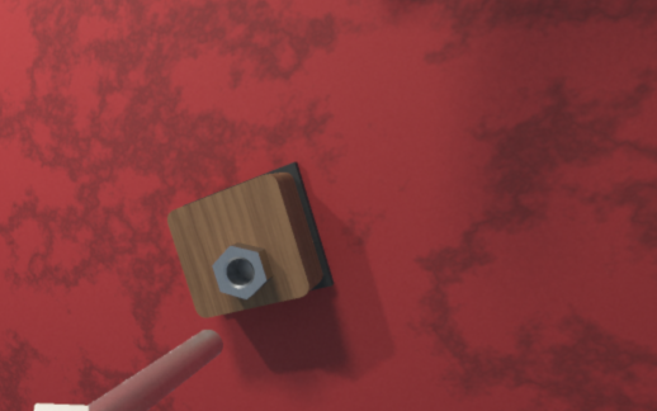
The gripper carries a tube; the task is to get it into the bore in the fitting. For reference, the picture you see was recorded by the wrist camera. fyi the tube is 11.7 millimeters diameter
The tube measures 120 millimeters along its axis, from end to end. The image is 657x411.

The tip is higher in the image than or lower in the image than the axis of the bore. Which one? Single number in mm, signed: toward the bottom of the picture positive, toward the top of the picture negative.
17.7

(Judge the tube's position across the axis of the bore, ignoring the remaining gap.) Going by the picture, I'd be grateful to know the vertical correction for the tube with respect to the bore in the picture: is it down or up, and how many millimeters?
Up, 17.7 mm

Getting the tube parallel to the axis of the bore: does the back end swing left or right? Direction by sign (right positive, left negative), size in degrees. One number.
0.7
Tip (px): (209, 343)
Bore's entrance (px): (238, 272)
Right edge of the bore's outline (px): (252, 274)
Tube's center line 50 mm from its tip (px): (147, 387)
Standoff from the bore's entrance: 54.0 mm
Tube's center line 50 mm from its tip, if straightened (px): (149, 388)
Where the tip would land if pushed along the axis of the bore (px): (253, 310)
